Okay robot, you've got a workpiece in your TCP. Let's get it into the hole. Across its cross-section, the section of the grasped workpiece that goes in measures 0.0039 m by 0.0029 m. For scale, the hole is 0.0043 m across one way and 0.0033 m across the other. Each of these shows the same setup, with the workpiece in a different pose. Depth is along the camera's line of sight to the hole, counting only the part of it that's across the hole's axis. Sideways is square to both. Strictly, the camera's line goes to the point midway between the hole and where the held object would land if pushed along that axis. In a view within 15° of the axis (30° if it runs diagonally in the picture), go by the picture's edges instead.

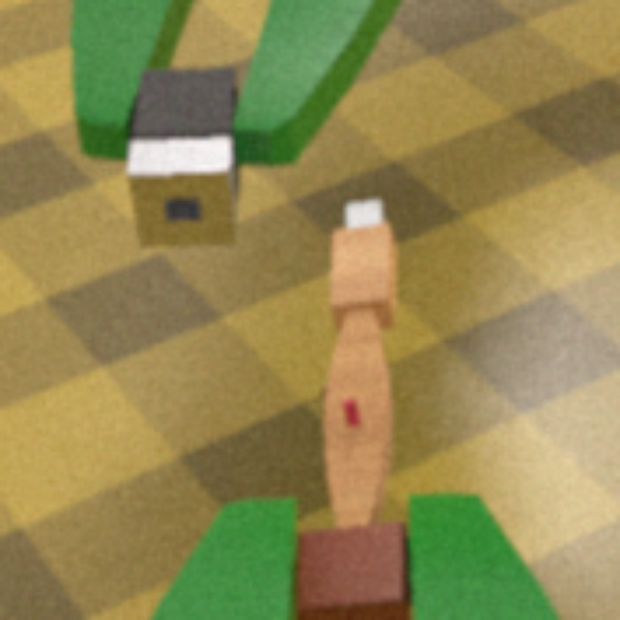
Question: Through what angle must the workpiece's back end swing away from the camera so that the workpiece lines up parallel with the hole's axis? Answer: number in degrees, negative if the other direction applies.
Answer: -2
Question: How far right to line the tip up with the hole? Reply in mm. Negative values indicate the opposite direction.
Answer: -21.7
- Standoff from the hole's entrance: 0.3 mm

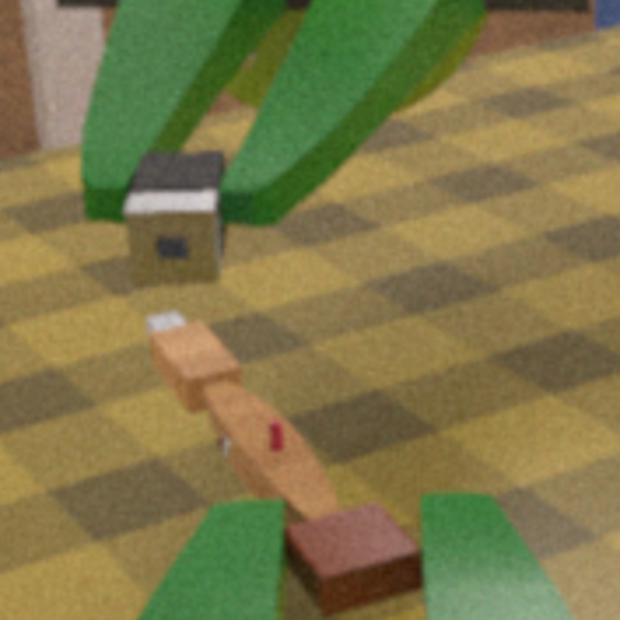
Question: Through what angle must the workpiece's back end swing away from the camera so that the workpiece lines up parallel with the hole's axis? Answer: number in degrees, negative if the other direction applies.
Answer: 6
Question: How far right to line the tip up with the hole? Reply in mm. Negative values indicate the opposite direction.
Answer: -0.8
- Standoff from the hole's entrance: 26.2 mm

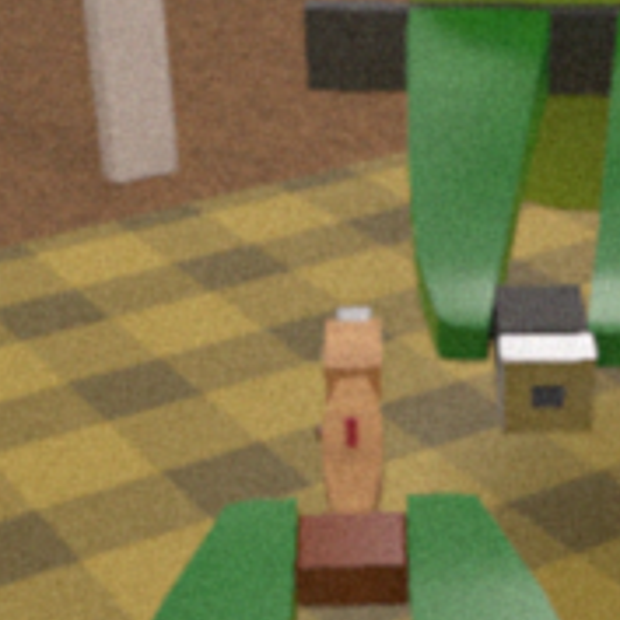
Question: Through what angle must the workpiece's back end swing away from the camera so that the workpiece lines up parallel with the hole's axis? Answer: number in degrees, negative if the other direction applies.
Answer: 2
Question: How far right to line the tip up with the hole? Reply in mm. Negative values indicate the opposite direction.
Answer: 23.8
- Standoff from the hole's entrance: 2.1 mm

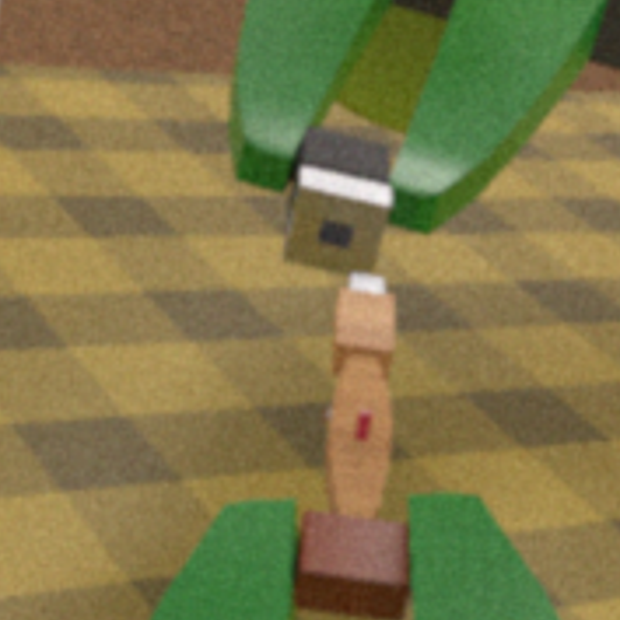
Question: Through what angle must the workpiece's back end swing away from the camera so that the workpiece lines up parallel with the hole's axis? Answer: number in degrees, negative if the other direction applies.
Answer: -4
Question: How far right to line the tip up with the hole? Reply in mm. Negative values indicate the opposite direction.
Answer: -3.9
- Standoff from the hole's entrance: 12.1 mm

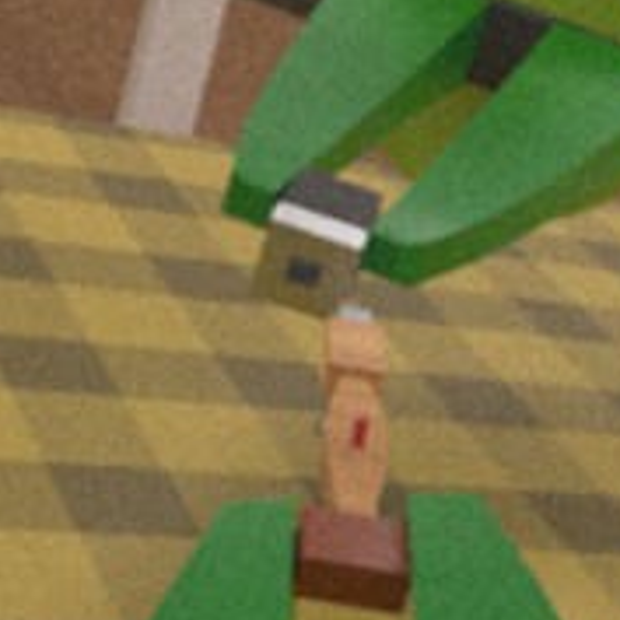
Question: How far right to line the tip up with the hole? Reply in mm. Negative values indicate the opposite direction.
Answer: -8.0
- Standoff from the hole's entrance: 2.5 mm

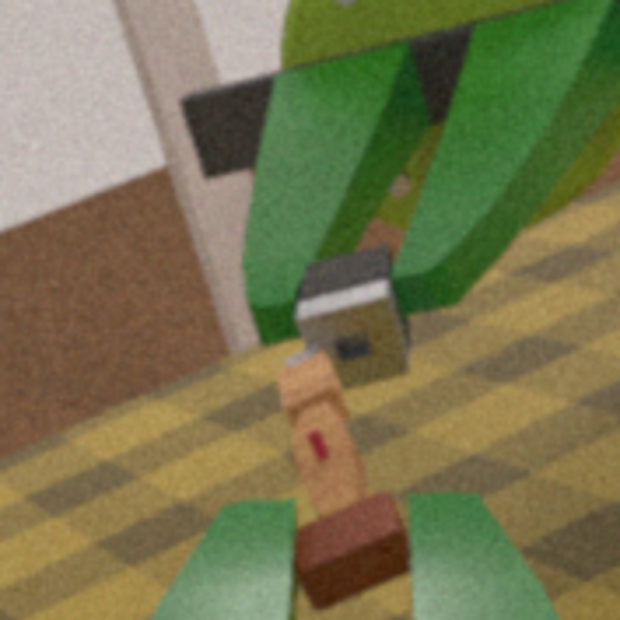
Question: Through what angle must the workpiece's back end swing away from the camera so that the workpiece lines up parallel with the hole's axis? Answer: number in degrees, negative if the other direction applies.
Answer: 3
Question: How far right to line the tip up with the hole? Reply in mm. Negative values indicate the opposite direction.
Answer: 6.0
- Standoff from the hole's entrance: 0.4 mm

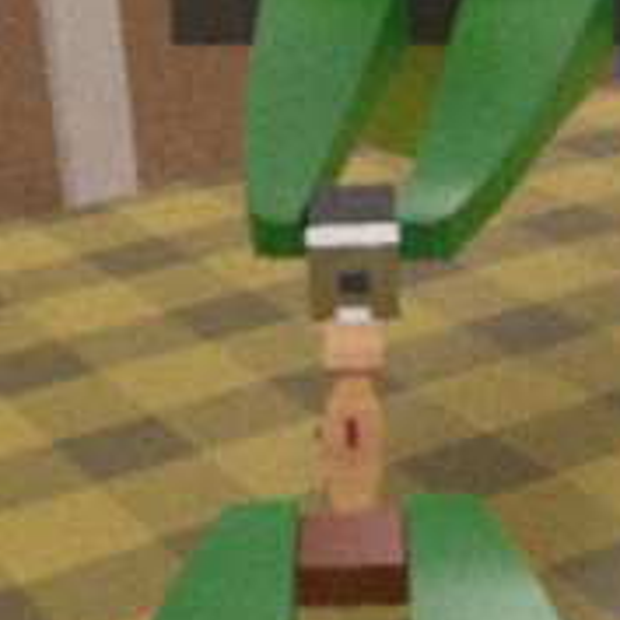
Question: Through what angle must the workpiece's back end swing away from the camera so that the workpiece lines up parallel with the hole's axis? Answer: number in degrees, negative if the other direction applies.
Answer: 0
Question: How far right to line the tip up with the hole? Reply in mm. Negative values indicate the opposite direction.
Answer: 0.0
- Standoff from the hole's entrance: 11.4 mm

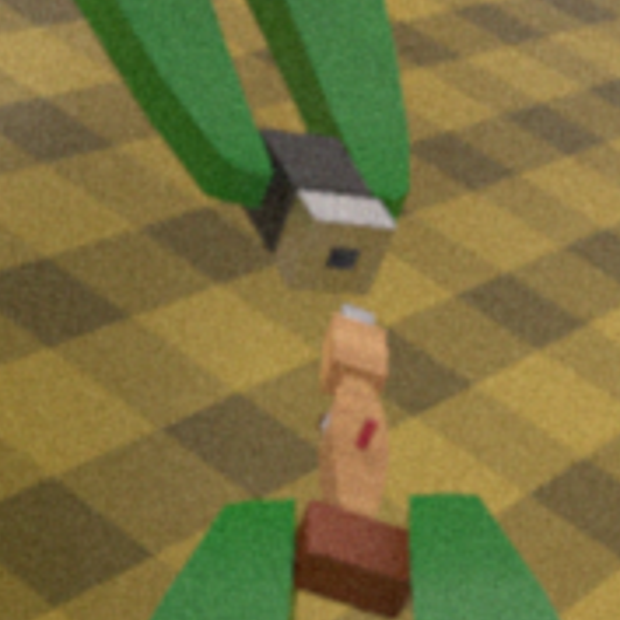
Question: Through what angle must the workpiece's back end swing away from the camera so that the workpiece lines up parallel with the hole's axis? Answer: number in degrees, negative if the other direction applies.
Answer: 23
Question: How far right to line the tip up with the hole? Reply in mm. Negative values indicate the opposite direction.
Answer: 2.7
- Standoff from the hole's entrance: 11.6 mm
